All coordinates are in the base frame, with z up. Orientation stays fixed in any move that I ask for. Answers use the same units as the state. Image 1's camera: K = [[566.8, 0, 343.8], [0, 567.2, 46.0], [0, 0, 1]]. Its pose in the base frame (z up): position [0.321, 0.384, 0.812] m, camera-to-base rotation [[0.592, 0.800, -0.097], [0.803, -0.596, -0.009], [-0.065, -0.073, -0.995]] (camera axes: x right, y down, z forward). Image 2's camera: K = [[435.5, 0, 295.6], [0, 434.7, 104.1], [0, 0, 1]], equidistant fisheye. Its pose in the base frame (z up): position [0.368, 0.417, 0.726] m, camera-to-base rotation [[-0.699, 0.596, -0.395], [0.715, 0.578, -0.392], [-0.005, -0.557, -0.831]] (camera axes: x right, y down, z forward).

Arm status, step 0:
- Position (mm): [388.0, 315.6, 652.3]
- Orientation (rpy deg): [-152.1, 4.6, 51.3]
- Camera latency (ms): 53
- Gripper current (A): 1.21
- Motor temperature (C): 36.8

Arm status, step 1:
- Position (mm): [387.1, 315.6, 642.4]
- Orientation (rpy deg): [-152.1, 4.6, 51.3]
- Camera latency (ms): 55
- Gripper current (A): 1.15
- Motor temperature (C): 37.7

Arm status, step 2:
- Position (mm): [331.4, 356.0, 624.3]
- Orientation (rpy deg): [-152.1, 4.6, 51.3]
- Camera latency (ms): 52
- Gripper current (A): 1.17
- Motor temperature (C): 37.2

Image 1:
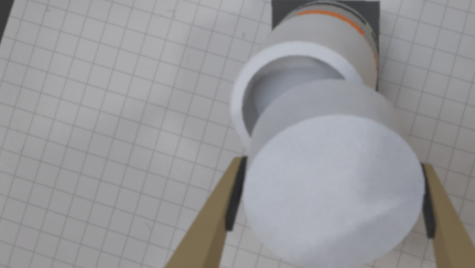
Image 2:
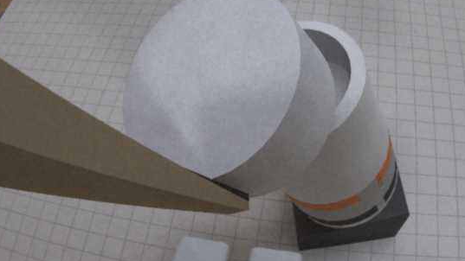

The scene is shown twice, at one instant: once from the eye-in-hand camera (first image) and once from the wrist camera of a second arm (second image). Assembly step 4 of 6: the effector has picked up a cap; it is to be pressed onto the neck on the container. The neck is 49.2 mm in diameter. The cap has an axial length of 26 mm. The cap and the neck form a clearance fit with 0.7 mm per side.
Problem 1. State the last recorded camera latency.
52 ms
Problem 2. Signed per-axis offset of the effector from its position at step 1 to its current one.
[-55.7, 40.4, -18.1]
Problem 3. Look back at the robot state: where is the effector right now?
[331.4, 356.0, 624.3]
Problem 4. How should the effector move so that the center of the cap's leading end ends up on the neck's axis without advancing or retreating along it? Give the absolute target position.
[315.5, 354.2, 627.8]
